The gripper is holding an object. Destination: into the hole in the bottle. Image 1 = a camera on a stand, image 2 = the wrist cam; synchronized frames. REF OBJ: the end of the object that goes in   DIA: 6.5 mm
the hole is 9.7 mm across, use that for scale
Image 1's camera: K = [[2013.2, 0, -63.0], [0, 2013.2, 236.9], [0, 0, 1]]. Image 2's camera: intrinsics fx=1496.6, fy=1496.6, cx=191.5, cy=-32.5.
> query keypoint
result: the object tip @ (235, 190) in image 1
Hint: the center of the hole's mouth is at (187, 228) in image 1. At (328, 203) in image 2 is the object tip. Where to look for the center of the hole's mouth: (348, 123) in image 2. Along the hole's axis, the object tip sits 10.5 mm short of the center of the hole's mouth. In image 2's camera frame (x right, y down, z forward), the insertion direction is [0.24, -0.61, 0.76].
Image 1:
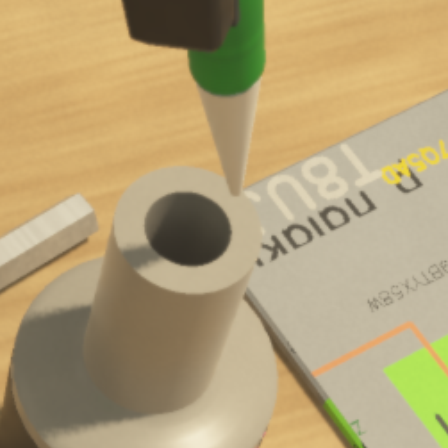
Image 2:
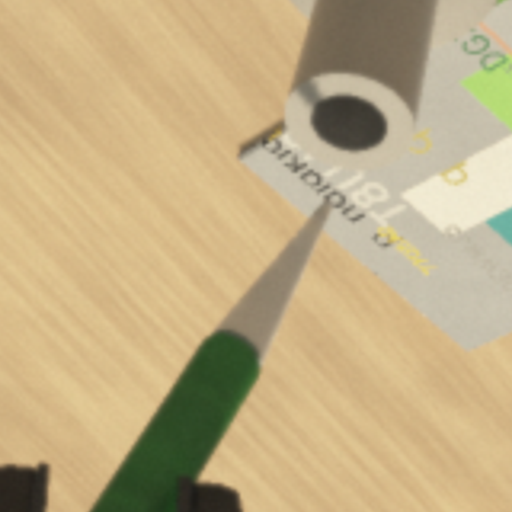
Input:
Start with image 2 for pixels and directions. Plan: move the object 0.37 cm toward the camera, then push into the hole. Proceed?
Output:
No. Tilt the object's rear end 12° right and 8° away from the camera, pivoting on its leading end. Then make that move, and guide it straight in.
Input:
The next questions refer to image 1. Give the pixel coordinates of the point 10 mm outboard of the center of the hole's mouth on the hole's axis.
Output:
(203, 179)
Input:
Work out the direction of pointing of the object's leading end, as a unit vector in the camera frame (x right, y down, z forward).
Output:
[0.16, 0.38, 0.91]
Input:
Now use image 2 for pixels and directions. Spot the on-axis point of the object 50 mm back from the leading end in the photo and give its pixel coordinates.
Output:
(141, 500)
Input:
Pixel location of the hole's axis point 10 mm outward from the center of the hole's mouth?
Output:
(335, 180)
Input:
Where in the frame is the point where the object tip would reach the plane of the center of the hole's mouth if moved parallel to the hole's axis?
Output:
(342, 143)
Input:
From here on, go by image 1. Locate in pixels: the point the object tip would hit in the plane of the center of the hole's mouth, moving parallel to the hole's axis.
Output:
(218, 242)
